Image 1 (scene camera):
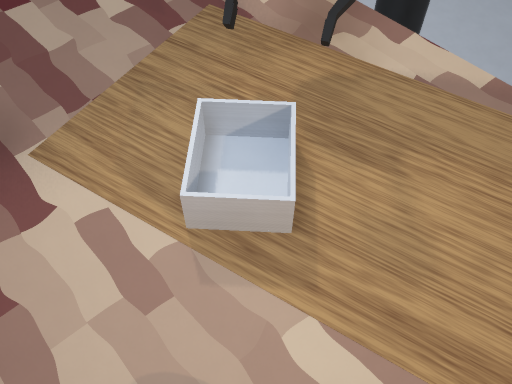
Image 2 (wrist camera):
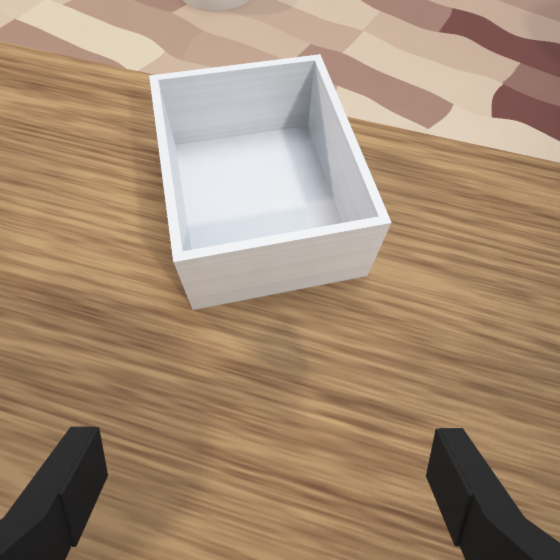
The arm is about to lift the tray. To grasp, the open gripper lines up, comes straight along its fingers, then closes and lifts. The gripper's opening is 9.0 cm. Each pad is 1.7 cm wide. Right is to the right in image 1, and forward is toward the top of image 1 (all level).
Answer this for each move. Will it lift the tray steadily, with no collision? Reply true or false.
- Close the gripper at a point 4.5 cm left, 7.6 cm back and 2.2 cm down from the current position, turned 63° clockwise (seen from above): true
